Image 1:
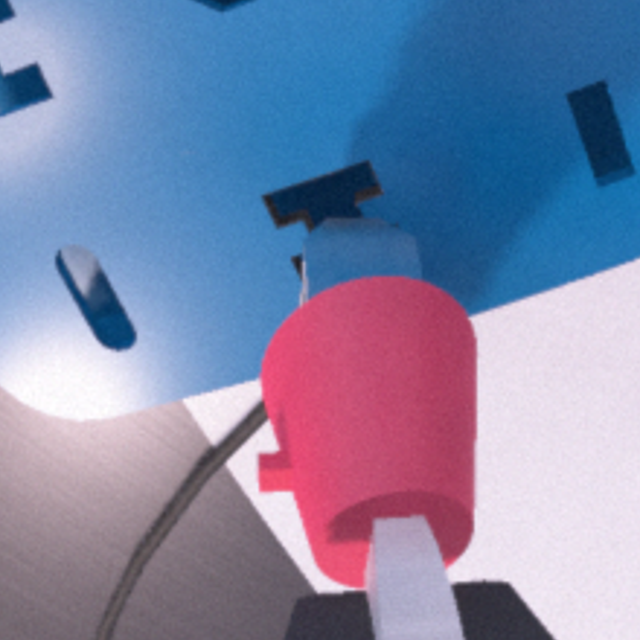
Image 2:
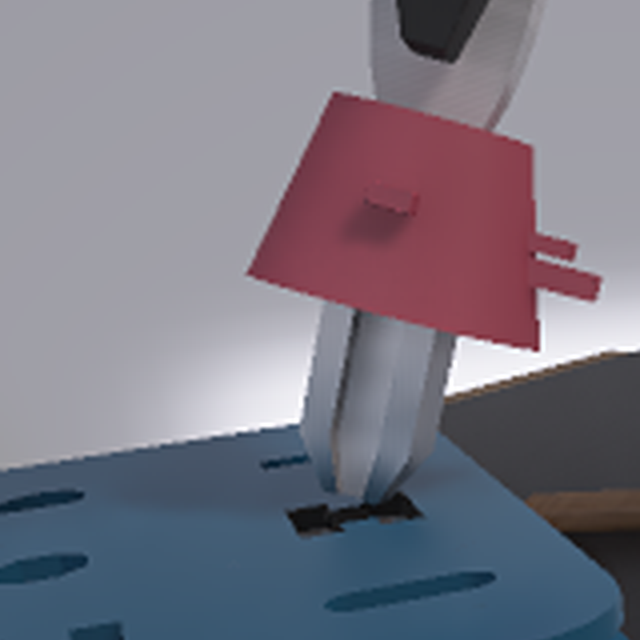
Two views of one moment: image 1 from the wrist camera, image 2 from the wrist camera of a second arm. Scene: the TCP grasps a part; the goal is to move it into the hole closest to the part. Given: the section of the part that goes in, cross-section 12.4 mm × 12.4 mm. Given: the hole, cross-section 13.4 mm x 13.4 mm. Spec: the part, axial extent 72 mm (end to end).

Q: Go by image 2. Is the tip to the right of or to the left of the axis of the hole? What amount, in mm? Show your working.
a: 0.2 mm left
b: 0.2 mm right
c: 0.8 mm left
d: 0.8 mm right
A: Tip at (356, 495), hole at (353, 513)
Gap along the axis ≈ 1.6 mm
Pushed straight in, it lands at (359, 509)
Its miss has a component of 6.7 px to the right
Scale that way ≈ 8.9 px/mm
Offset = 6.7 / 8.9 = 0.8 mm
So: d
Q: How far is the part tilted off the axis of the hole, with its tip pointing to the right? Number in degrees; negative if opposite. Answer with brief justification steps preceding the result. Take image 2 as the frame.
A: Tip at (356, 495)
30 mm back along its center line: (412, 223)
If it were straight, that would be at (310, 216)
The difference has a component of 100.5 px to the right
At about 9.42 px/mm, that's 100.5 / 9.42 = 10.7 mm
Its tail end leans asin(10.7 / 30) = 21° that way, so its tip points to the left
So: -21
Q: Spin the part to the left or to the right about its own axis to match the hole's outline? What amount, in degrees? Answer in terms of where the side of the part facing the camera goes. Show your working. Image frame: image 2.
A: Across its tip, its midline runs from (330, 488) to (382, 502)
Matched to the hole, that would run from (330, 490) to (383, 500)
So it's rolled about 25° to the left
So: 25 degrees right
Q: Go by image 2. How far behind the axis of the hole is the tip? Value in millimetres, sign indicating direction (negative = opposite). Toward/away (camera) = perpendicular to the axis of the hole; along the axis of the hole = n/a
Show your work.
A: Image 2: tip at (356, 495), hole at (353, 513)
Image 1: tip at (350, 235), hole at (336, 226)
Let g be the gap along the axis, d the offset away from image 2's camera, and s the offset to the right in image 2
s ≈ 0.8 mm
In image 2 it looks 2.0 mm out along the axis: 0.97 g + 0.24 d = 2.0
In image 1 it looks 1.8 mm across the axis (right is positive): 0.93 d + 0.37 s = 1.8
Solving: g = 1.7 mm, d = 1.6 mm
So: +1.6
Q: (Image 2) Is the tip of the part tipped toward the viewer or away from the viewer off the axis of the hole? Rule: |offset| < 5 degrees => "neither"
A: neither
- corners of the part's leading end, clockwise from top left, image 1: (325, 218), (378, 217), (373, 252), (323, 253)
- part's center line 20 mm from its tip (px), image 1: (368, 372)
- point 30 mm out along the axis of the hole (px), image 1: (316, 371)
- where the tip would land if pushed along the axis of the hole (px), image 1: (350, 229)
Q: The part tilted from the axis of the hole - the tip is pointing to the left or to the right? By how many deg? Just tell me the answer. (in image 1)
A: 10 degrees left
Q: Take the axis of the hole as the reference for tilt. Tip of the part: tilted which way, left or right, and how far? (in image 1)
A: 10° to the left
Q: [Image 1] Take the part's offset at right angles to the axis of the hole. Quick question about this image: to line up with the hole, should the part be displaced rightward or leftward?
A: It should be displaced leftward.
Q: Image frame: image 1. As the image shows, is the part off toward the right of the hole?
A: Yes
